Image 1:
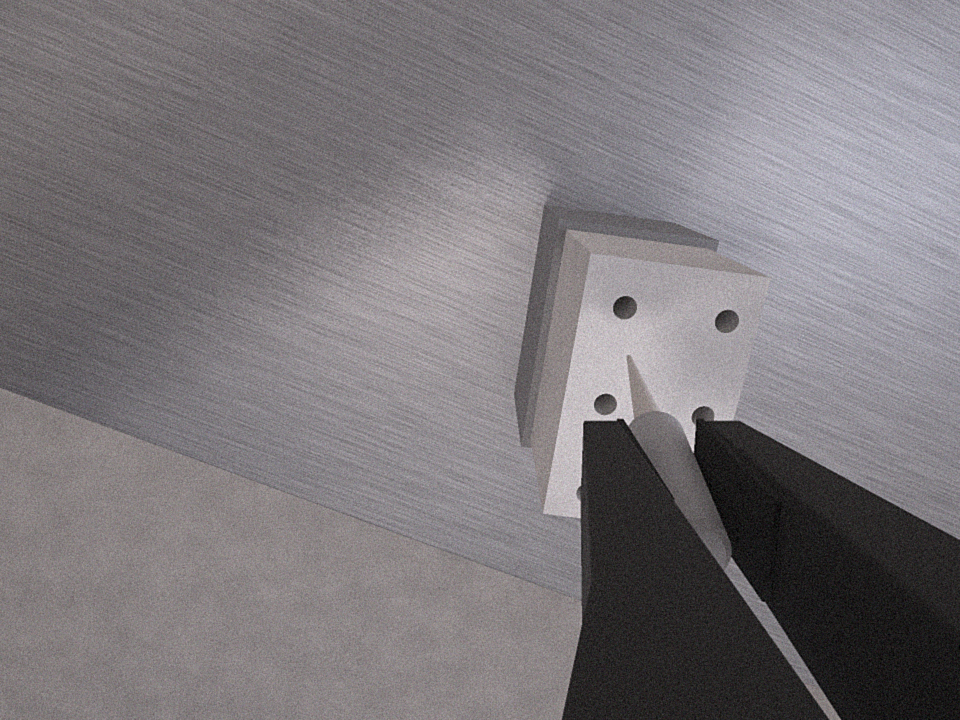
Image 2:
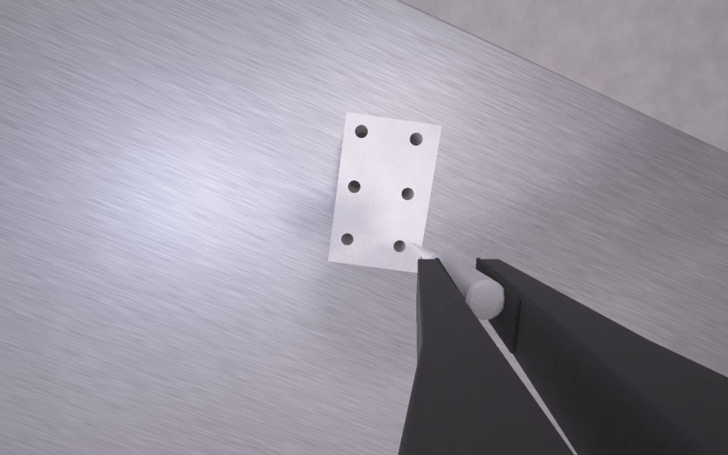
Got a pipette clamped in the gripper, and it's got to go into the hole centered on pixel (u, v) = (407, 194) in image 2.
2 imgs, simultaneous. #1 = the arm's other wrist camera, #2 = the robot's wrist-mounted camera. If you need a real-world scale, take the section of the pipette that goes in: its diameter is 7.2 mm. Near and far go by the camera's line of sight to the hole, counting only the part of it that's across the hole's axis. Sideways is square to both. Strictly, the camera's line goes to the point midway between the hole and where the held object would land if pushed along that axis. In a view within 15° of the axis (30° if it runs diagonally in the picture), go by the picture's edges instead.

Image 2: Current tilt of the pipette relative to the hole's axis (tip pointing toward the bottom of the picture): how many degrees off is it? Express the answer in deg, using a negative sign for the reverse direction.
2
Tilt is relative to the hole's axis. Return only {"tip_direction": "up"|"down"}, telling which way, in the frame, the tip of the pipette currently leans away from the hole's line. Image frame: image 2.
{"tip_direction": "down"}
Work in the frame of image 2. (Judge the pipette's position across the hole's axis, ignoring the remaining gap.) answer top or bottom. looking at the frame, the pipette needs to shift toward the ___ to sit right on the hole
top
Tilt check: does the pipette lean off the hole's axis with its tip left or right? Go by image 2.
Left
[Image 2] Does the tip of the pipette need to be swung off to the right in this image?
Yes.
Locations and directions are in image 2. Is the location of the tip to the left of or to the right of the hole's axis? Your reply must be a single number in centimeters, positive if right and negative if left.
-0.03
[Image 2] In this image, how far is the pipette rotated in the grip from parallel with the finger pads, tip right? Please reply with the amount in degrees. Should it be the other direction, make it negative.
-6
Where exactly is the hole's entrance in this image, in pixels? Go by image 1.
[605, 404]
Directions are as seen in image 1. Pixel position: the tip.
[628, 357]
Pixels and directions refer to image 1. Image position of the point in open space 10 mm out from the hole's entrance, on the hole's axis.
[610, 416]
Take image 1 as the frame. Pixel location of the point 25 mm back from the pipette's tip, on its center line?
[639, 390]
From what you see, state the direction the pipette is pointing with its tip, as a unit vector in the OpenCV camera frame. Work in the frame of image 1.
[0.10, -0.33, 0.94]
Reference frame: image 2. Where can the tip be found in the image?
[412, 244]
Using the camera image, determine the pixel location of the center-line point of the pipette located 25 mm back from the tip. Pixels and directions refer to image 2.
[424, 253]
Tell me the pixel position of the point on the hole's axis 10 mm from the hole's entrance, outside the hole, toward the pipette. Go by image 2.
[409, 195]
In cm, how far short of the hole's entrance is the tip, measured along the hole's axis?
2.81 cm
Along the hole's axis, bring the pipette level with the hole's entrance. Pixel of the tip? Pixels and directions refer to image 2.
[406, 234]
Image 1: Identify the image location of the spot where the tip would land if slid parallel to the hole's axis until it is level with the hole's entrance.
[610, 330]
